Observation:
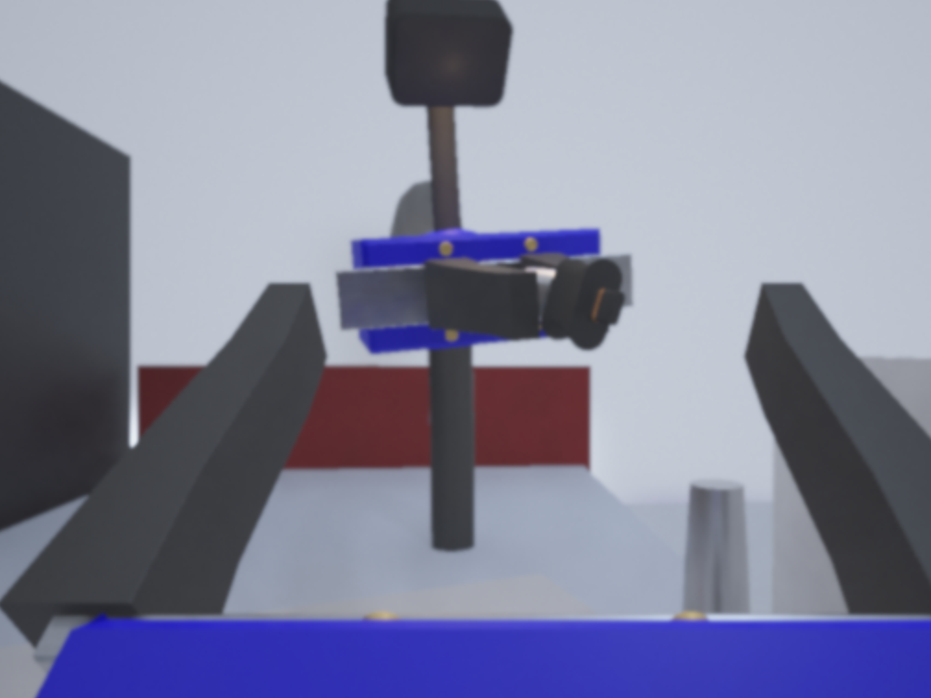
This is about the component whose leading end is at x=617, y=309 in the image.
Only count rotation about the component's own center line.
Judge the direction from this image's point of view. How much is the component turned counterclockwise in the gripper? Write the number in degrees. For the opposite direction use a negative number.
-20
